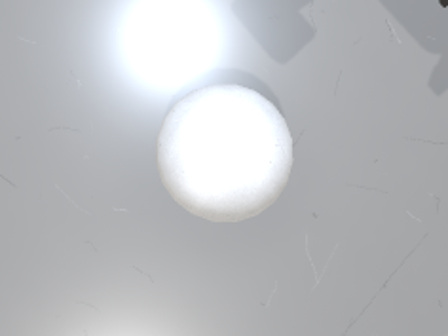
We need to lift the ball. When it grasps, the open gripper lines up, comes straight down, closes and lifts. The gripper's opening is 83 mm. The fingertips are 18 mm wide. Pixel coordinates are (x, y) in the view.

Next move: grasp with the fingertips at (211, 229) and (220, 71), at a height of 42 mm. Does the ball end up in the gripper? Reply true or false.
true
